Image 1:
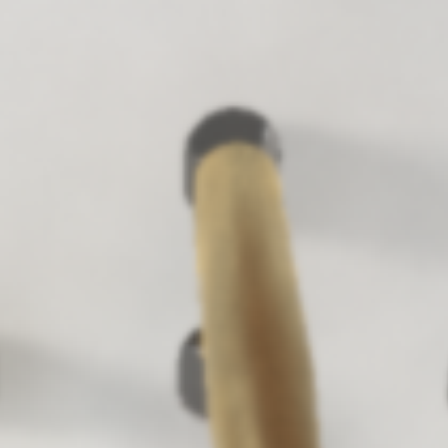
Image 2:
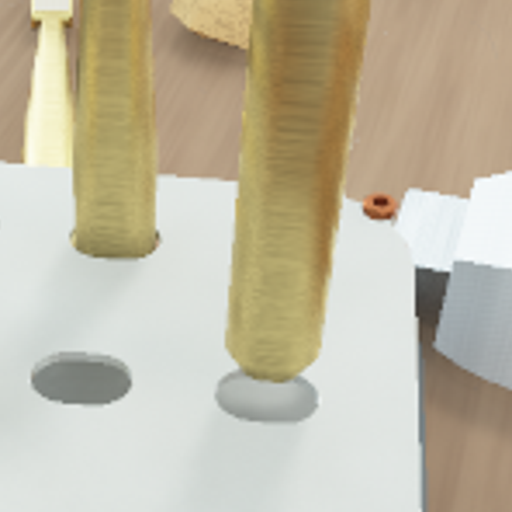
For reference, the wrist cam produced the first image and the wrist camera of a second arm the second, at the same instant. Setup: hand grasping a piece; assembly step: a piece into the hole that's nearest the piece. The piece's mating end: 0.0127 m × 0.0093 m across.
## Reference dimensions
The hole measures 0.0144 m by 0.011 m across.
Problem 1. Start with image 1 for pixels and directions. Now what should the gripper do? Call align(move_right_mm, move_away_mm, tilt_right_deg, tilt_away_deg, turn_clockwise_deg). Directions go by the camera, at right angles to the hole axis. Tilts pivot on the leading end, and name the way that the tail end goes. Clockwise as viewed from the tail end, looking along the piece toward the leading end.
align(0.0, 0.0, 0, 0, 0)
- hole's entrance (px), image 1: (231, 169)
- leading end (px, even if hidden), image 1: (233, 185)
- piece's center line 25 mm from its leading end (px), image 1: (246, 281)
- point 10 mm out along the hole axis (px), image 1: (236, 203)
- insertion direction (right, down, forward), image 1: [0.01, -0.60, 0.80]
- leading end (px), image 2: (269, 368)
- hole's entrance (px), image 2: (266, 395)
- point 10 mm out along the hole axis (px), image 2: (273, 338)
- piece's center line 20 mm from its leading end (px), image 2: (284, 244)
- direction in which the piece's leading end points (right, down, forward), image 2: [-0.01, 0.69, 0.73]
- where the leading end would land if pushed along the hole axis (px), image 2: (266, 395)
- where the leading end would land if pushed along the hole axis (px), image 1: (231, 169)
